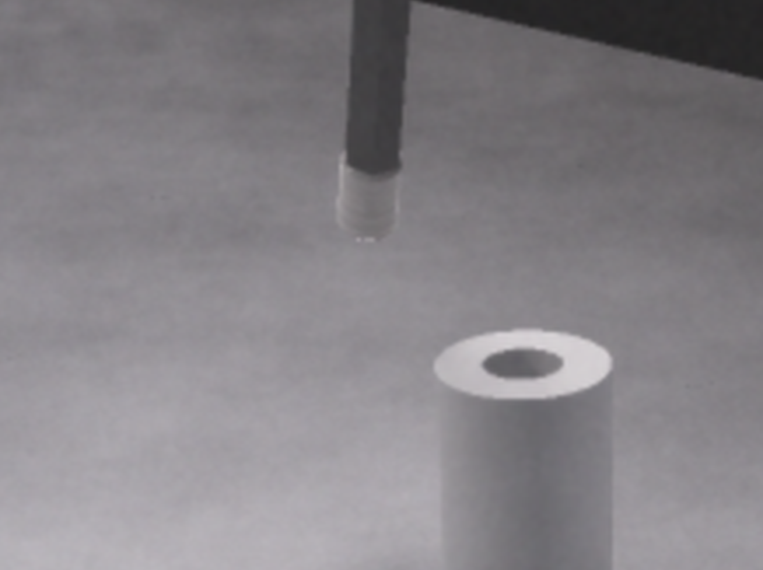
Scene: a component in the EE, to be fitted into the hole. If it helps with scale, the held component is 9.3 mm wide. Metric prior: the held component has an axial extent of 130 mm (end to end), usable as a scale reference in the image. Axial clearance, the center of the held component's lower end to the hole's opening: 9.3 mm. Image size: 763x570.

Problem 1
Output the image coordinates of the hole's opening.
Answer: x=522, y=363
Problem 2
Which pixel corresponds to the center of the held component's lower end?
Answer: x=367, y=226
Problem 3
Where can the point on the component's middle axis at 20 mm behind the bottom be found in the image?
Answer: x=374, y=118
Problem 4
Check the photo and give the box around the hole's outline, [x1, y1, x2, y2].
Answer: [481, 348, 563, 379]
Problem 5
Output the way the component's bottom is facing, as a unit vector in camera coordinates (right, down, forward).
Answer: [-0.11, 0.66, 0.74]
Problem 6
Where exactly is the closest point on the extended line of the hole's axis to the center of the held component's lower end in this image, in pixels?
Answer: x=521, y=302
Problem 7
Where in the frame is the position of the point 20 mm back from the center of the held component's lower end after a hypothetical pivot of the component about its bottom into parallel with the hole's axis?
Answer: x=359, y=98
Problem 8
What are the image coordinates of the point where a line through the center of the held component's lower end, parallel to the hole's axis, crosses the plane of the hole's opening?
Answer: x=370, y=282
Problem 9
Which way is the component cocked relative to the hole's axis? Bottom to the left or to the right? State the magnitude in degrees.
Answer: 6° left
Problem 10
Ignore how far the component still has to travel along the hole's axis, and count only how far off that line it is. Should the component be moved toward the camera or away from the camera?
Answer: toward the camera
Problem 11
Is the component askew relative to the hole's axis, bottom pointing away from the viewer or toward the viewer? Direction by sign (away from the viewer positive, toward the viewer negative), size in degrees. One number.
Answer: +19
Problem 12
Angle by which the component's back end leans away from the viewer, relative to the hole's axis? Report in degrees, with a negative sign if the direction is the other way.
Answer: -19
